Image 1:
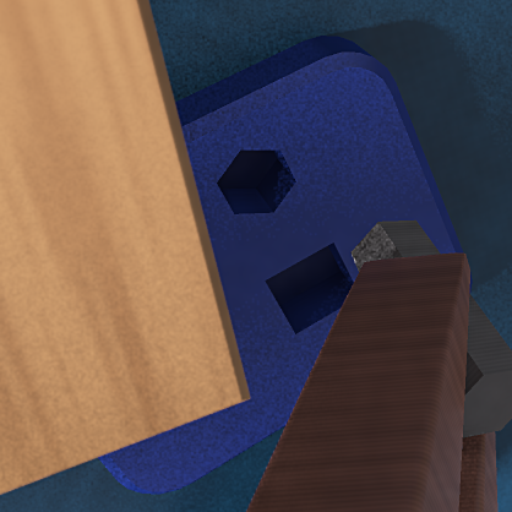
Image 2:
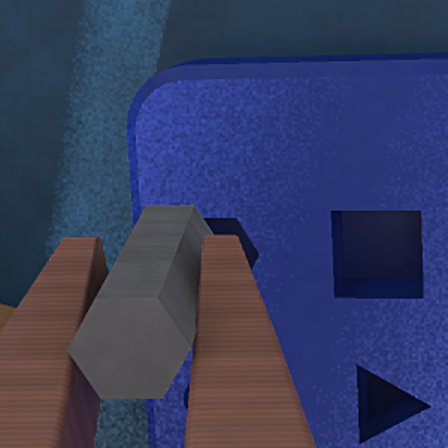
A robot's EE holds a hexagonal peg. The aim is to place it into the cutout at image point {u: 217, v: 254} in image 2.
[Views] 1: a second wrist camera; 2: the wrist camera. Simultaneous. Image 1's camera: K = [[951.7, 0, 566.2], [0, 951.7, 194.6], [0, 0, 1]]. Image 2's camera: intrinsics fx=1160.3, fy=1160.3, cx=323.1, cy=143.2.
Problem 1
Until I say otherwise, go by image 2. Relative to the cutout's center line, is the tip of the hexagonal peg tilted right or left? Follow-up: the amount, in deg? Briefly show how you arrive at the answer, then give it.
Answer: Tip at [172, 245]
20 mm back along its center line: [145, 309]
If it were straight, that would be at [112, 298]
The difference has a component of 32.3 px right
At about 9.98 px/mm, that's 32.3 / 9.98 = 3.2 mm
Its back end leans asin(3.2 / 20) = 9° that way, so its tip points left
Answer: 9° left
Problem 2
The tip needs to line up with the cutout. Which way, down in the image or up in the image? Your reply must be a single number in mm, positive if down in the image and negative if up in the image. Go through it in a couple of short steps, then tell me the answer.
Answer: Tip at [172, 245], cutout at [217, 254]
Gap along the axis ≈ 28.9 mm
Pushed straight in, it lands at [232, 192]
Its miss has a component of 62.9 px up in the image
Scale that way ≈ 7.05 px/mm
Offset = 62.9 / 7.05 = 8.9 mm
Answer: 8.9
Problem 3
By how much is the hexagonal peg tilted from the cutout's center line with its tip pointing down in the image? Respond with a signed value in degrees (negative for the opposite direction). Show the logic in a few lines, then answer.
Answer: Tip at [172, 245]
20 mm back along its center line: [145, 309]
If it were straight, that would be at [112, 298]
The difference has a component of 9.9 px down in the image
At about 9.99 px/mm, that's 9.9 / 9.99 = 1.0 mm
Its back end leans asin(1.0 / 20) = 3° that way, so its tip points up in the image
Answer: -3
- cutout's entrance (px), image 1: [257, 182]
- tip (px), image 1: [388, 250]
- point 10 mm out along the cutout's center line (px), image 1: [277, 209]
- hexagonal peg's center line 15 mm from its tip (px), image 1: [436, 320]
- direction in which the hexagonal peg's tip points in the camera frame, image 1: [-0.52, -0.54, 0.66]
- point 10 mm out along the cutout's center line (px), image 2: [198, 274]
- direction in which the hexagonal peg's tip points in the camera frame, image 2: [0.00, -0.22, 0.98]
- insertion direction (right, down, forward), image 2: [0.16, -0.17, 0.97]
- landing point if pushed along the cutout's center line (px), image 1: [316, 168]
